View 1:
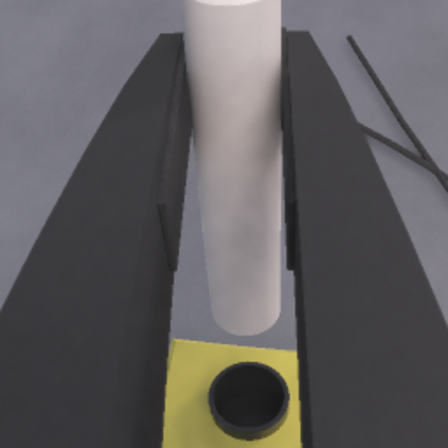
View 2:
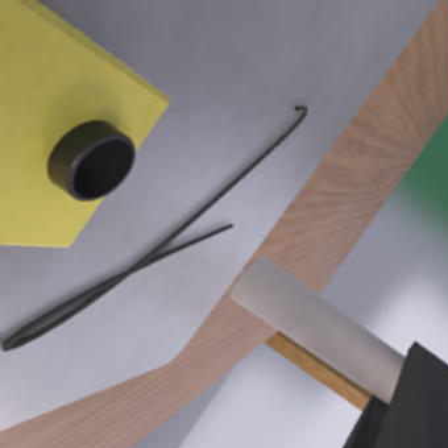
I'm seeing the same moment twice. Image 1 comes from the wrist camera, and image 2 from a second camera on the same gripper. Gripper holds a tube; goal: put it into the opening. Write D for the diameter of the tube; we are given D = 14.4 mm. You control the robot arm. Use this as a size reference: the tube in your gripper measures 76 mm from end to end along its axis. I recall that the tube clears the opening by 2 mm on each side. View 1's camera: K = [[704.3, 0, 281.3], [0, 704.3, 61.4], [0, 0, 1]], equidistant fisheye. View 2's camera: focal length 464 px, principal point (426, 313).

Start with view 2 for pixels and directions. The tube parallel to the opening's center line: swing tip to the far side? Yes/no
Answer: yes

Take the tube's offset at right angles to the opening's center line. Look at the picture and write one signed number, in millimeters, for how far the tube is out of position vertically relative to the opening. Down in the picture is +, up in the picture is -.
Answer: +1.0 mm

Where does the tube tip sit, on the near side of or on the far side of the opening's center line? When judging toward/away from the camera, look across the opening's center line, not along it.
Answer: far side

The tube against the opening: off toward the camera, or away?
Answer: away

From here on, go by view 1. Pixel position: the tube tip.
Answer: (245, 307)

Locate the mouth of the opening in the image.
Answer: (248, 396)

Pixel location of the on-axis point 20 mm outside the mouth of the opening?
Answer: (244, 363)

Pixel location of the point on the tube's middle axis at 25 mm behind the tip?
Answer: (241, 228)

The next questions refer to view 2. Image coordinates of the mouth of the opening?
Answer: (104, 169)

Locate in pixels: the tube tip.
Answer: (246, 276)

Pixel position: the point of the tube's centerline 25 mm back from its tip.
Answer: (322, 328)

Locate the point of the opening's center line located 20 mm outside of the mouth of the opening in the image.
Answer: (170, 216)

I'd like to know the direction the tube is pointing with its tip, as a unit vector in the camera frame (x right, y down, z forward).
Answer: [-0.79, -0.58, -0.20]

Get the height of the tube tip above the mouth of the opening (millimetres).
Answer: 44.4

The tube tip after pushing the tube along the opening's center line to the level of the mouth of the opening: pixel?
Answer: (104, 174)

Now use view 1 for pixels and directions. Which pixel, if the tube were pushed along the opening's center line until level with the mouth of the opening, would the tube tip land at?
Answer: (254, 392)
